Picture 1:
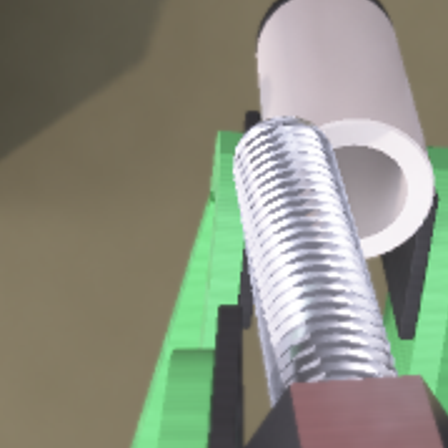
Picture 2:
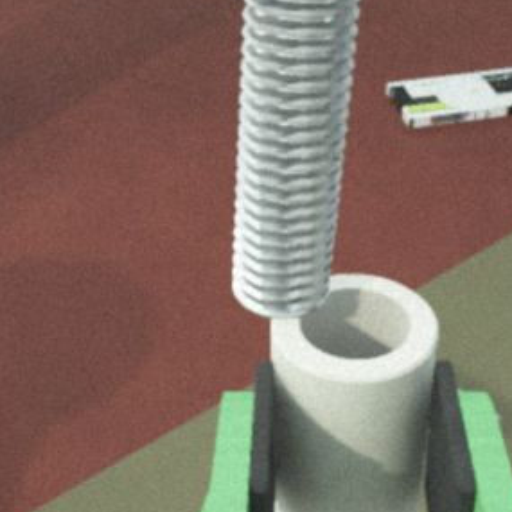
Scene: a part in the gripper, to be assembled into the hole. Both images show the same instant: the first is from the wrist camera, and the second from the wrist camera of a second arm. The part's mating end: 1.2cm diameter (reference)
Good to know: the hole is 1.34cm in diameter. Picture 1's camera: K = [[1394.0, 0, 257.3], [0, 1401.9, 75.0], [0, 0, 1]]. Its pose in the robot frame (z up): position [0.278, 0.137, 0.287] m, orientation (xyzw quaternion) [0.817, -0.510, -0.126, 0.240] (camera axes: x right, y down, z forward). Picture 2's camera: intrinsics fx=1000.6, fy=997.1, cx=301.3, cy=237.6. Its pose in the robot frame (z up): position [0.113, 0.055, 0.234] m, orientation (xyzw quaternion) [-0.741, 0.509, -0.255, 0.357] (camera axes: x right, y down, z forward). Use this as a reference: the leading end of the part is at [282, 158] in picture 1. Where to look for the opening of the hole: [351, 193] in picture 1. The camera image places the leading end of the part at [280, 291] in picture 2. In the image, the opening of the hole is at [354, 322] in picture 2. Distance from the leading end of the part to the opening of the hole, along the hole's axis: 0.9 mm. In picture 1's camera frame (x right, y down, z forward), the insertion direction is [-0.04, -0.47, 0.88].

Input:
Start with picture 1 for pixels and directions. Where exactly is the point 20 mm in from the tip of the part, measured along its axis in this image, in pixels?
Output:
[305, 258]

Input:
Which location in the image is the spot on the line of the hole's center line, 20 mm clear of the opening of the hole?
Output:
[370, 297]

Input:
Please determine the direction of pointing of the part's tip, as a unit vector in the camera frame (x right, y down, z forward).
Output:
[-0.10, -0.47, 0.88]

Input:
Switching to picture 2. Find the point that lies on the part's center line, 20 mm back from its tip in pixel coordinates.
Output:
[291, 148]

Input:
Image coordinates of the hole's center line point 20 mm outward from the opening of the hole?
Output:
[361, 179]

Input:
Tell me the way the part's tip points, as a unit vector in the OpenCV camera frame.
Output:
[-0.07, 0.82, 0.56]

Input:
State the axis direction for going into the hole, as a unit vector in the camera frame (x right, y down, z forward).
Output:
[-0.01, 0.82, 0.57]

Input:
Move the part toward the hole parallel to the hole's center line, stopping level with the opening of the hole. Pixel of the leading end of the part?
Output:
[280, 297]

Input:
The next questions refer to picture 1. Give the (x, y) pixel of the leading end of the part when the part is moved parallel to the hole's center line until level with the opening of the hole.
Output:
[282, 153]

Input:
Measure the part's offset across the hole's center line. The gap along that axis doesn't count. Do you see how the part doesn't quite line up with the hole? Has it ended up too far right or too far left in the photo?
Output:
It's ended up too far left.

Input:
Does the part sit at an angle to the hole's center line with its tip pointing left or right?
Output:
Left

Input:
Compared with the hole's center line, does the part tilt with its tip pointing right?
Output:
No

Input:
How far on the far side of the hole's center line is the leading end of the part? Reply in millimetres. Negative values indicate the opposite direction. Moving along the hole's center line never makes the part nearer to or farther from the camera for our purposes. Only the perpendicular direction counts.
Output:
-7

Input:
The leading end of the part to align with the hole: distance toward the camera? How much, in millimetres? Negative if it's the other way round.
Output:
-7

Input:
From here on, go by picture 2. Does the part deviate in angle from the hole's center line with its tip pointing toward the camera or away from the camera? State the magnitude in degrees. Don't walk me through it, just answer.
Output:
1° toward

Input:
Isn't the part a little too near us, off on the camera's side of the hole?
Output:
No

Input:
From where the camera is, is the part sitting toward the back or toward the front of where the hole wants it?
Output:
back
